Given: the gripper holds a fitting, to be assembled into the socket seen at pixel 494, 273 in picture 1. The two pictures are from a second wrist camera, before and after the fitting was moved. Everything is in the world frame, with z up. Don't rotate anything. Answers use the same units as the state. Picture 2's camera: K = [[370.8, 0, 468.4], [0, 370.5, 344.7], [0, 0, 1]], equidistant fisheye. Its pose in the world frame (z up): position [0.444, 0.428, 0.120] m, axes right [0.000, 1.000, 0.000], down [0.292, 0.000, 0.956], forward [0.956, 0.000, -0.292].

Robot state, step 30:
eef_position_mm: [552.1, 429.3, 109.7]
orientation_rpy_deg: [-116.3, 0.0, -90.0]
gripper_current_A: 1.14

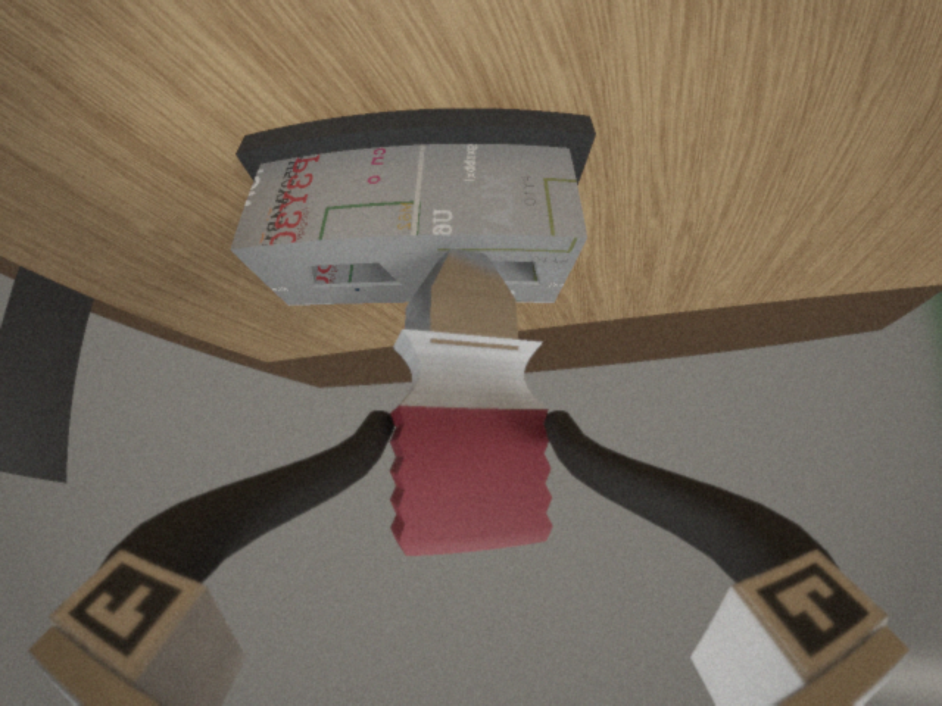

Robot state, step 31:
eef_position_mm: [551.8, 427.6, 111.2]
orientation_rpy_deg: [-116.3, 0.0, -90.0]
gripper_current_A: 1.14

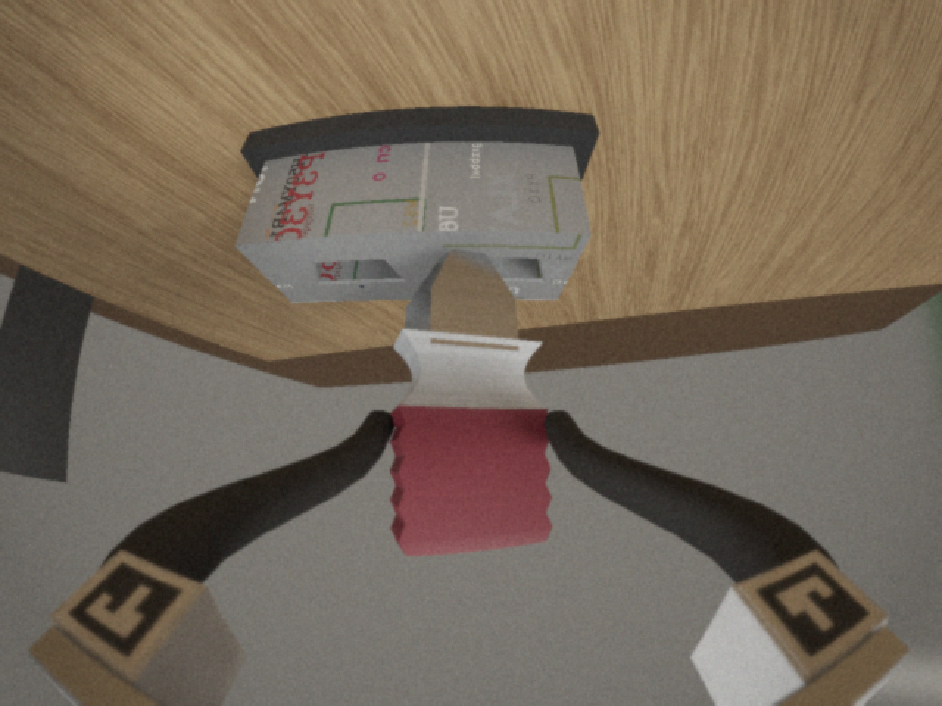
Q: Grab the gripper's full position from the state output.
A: [551.8, 427.6, 111.2]
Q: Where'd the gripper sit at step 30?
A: [552.1, 429.3, 109.7]
